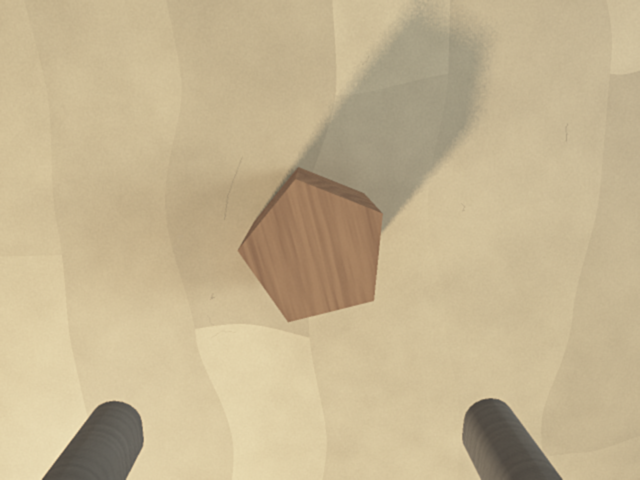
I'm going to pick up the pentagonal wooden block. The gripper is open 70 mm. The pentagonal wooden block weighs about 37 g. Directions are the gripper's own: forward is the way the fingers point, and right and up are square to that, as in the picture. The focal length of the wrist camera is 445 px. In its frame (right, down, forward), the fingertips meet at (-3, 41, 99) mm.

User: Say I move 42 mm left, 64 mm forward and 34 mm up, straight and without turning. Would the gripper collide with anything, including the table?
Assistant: Yes

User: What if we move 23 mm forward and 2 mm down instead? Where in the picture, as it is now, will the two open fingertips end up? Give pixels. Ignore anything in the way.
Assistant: (175, 378) and (432, 377)
